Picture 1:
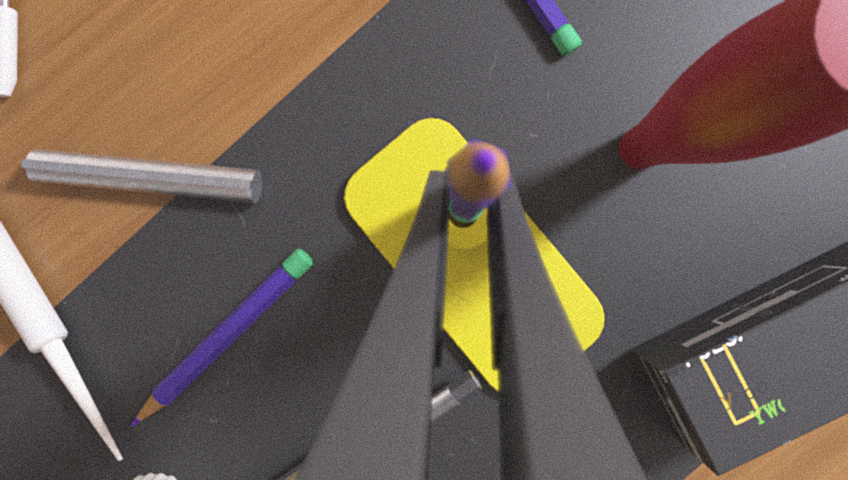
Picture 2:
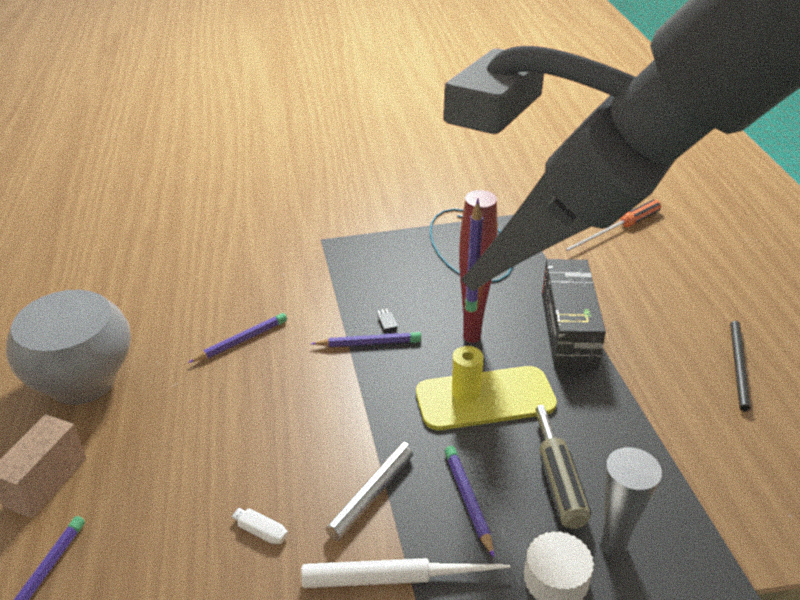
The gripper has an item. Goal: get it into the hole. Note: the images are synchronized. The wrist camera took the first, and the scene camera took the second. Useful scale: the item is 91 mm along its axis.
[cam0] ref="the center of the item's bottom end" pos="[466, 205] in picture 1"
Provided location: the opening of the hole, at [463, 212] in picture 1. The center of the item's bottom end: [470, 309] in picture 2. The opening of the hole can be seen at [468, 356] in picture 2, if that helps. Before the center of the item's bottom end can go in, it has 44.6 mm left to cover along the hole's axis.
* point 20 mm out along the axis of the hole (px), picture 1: [464, 210]
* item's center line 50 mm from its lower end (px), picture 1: [472, 189]
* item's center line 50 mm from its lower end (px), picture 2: [474, 251]
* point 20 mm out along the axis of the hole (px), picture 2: [469, 335]
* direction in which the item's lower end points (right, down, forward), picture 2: [0.00, 0.78, 0.62]
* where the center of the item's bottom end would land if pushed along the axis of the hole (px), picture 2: [467, 355]
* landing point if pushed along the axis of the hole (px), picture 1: [463, 212]

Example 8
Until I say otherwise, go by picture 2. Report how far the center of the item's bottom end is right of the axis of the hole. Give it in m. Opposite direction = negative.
0.000

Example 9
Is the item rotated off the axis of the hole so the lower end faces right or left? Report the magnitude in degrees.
0°

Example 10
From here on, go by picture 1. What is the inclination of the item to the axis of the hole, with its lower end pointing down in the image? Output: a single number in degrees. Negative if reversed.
0
